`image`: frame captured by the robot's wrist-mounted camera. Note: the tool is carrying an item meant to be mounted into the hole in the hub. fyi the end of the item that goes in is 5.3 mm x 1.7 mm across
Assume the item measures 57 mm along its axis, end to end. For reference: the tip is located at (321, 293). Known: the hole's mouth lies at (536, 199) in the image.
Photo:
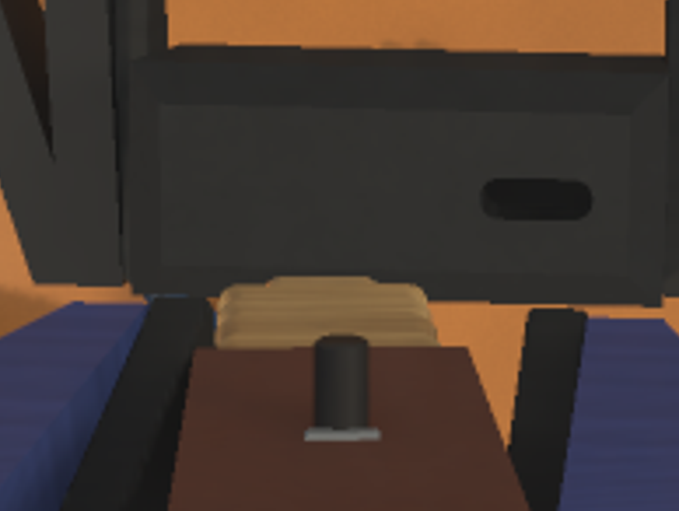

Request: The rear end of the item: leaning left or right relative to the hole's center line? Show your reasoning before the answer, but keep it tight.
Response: Tip at (321, 293)
30 mm back along its center line: (339, 485)
If it were straight, that would be at (197, 464)
The difference has a component of 140.2 px right
At about 31.56 px/mm, that's 140.2 / 31.56 = 4.4 mm
Its rear end leans asin(4.4 / 30) = 8° that way, so its tip points left
Final answer: right
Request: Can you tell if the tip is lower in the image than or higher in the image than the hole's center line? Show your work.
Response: Tip at (321, 293), hole at (536, 199)
Gap along the axis ≈ 11.1 mm
Pushed straight in, it lands at (350, 254)
Its miss has a component of 54.5 px down in the image
Scale that way ≈ 19.54 px/mm
Offset = 54.5 / 19.54 = 2.8 mm
Final answer: lower
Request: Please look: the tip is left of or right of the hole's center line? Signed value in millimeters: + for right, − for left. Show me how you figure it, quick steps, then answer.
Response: Tip at (321, 293), hole at (536, 199)
Gap along the axis ≈ 11.1 mm
Pushed straight in, it lands at (350, 254)
Its miss has a component of 186.8 px left
Scale that way ≈ 19.77 px/mm
Offset = 186.8 / 19.77 = 9.4 mm
Final answer: -9.4
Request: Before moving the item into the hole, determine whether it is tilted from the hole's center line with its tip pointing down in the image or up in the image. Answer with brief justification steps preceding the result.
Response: Tip at (321, 293)
30 mm back along its center line: (339, 485)
If it were straight, that would be at (197, 464)
The difference has a component of 24.7 px down in the image
At about 30.68 px/mm, that's 24.7 / 30.68 = 0.8 mm
Its rear end leans asin(0.8 / 30) = 2° that way, so its tip points up in the image
Final answer: up
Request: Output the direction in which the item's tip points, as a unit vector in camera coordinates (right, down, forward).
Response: [-0.15, -0.16, 0.97]
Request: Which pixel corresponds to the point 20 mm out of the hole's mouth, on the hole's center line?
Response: (521, 265)
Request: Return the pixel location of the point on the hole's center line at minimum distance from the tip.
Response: (528, 232)
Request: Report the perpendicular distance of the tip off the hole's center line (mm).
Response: 9.9 mm
